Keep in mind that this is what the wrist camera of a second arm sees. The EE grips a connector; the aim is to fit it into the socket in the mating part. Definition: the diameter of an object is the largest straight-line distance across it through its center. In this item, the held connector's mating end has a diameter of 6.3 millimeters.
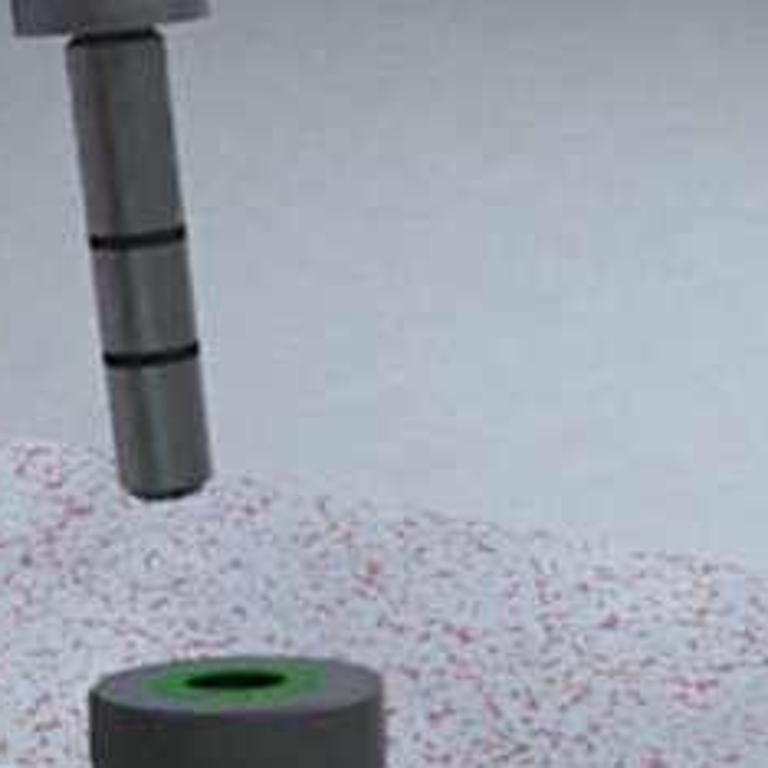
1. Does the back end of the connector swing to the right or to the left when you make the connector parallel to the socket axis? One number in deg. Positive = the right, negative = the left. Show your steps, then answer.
Leading end at [168, 492]
20 mm back along its center line: [131, 187]
If it were straight, that would be at [156, 183]
The difference has a component of 24.3 px to the left
At about 15.71 px/mm, that's 24.3 / 15.71 = 1.5 mm
Its back end leans asin(1.5 / 20) = 4° that way, so its leading end points to the right
Answer: 4

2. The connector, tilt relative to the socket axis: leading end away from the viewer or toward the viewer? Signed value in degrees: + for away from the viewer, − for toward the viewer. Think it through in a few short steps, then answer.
If it were straight, the connector would be seen about 83° from end-on
It's seen about 76° from end-on
Its back end leans 83 - 76 = 7° toward the viewer, so its leading end points away from the viewer
Answer: 7

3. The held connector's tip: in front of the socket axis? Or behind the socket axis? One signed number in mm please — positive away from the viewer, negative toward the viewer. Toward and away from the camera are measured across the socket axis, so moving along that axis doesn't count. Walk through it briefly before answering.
Leading end at [168, 492], socket at [236, 681]
Gap along the axis ≈ 13.3 mm
Pushed straight in, it lands at [175, 692]
Its miss has a component of 8.3 px toward the viewer
Scale that way ≈ 2.93 px/mm
Offset = 8.3 / 2.93 = 2.8 mm
Answer: -2.8
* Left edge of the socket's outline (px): [184, 683]
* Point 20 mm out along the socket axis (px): [226, 385]
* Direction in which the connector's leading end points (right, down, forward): [0.10, 0.96, 0.27]
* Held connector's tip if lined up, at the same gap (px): [229, 486]
